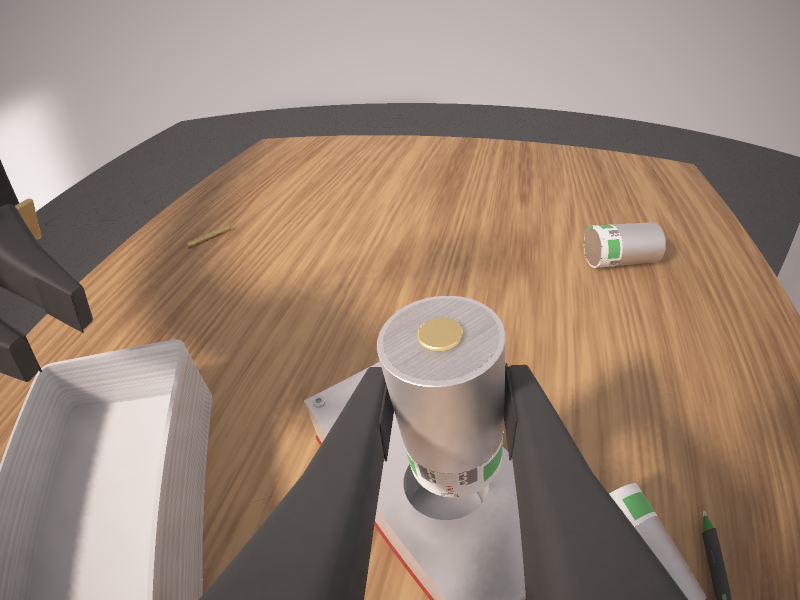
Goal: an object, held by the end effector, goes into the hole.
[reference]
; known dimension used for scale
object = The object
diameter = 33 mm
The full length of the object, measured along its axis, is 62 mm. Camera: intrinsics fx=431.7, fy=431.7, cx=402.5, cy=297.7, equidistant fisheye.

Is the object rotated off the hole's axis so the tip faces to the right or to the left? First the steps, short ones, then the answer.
Tip at (456, 456)
50 mm back along its center line: (444, 364)
If it were straight, that would be at (460, 363)
The difference has a component of 16.4 px to the left
At about 3.69 px/mm, that's 16.4 / 3.69 = 4.4 mm
Its top leans asin(4.4 / 50) = 5° that way, so its tip points to the right
Answer: right
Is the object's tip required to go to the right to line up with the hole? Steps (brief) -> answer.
Tip at (456, 456), hole at (446, 481)
Gap along the axis ≈ 18.1 mm
Pushed straight in, it lands at (454, 479)
Its miss has a component of 8.2 px to the right
Scale that way ≈ 2.56 px/mm
Offset = 8.2 / 2.56 = 3.2 mm
Answer: no
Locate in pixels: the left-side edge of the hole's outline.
(403, 479)
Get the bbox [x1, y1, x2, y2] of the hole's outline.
[403, 445, 488, 520]
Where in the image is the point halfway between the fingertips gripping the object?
(448, 384)
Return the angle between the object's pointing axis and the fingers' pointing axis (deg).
80
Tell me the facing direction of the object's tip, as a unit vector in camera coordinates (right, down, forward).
[0.15, 0.77, 0.62]
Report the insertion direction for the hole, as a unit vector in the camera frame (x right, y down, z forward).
[0.07, 0.78, 0.63]
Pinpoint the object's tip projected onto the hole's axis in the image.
(446, 459)
